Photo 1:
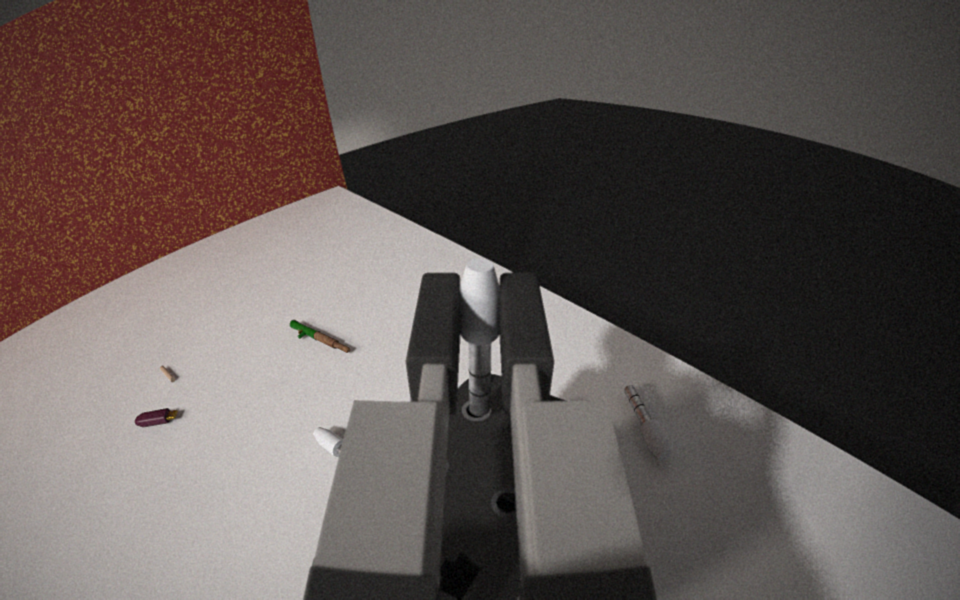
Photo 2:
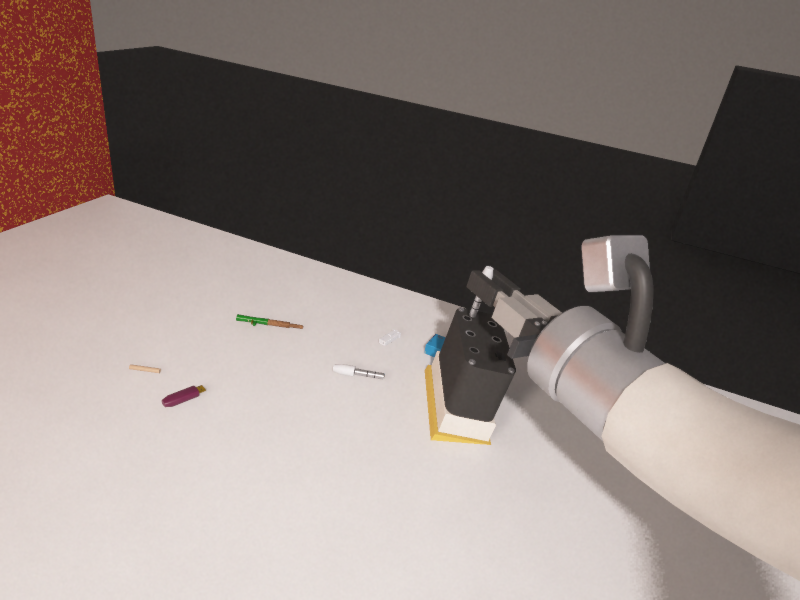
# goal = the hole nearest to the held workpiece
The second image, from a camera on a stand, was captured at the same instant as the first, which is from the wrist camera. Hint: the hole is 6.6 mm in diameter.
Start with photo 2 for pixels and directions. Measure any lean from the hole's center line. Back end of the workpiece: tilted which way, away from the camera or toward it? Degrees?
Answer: Away from the camera, 2°

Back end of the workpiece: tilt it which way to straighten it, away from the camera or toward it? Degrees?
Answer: Toward the camera, 2°

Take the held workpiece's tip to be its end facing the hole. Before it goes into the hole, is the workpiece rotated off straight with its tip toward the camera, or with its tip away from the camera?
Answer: It's rotated with its tip toward the camera.

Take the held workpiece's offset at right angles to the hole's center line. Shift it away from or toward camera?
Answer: Away

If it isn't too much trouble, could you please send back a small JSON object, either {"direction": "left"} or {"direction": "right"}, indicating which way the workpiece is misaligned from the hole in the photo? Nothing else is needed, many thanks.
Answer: {"direction": "right"}

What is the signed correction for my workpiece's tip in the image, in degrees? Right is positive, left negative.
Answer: -2°

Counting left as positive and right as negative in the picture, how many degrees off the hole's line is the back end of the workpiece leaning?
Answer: 2°
